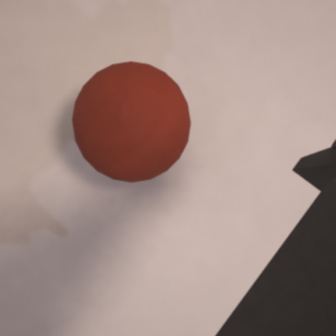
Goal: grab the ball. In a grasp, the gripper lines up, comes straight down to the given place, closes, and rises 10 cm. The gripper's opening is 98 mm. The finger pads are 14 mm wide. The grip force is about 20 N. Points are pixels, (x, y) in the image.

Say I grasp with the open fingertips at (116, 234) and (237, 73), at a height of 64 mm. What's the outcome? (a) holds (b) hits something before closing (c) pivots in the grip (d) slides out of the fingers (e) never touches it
e
